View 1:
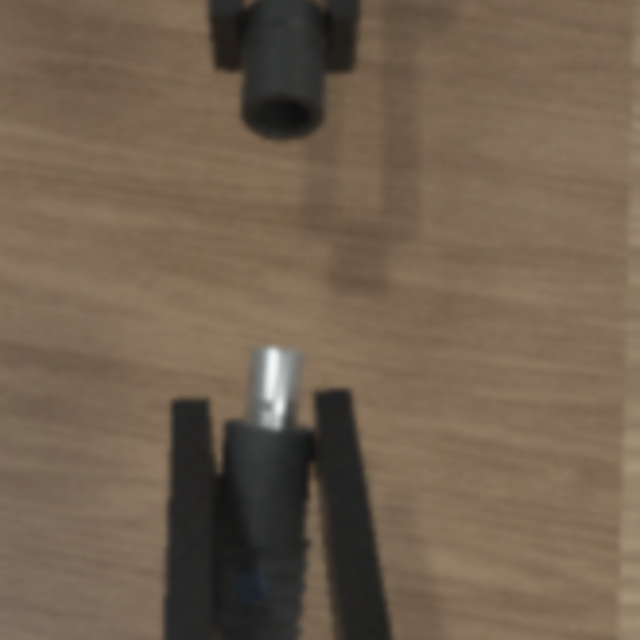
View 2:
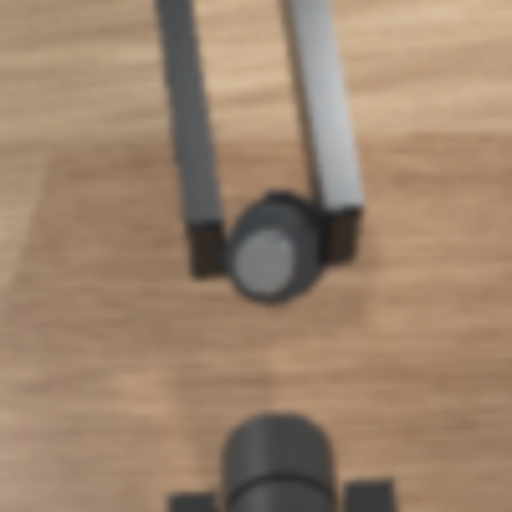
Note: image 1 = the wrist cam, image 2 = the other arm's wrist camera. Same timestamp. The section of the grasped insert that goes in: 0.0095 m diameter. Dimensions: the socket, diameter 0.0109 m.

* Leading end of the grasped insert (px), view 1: [278, 349]
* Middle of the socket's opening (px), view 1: [282, 118]
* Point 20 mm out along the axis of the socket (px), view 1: [281, 212]
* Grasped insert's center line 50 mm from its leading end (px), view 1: [249, 625]
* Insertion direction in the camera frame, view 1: [0.02, -0.96, 0.28]
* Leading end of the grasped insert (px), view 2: [263, 264]
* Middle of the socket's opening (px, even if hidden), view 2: [277, 457]
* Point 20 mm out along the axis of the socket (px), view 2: [271, 378]
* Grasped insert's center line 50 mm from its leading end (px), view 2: [284, 242]
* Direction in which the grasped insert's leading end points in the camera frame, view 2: [-0.06, 0.32, -0.95]
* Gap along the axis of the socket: 49 mm
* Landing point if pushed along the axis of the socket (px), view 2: [276, 436]
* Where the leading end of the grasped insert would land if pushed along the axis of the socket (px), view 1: [282, 107]

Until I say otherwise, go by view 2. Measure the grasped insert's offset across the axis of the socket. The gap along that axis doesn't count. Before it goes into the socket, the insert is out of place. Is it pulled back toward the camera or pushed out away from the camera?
Pulled back

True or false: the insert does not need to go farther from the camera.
False

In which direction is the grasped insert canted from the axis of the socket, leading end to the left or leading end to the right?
Left

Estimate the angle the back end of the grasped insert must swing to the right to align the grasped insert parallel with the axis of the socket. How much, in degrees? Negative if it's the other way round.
-5

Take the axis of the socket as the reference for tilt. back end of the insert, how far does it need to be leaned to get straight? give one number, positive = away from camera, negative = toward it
-24°

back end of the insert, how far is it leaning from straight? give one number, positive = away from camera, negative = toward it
+24°

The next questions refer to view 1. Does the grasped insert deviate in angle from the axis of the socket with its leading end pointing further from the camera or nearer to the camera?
Nearer

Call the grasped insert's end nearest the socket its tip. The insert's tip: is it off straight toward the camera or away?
Toward, by 24°.
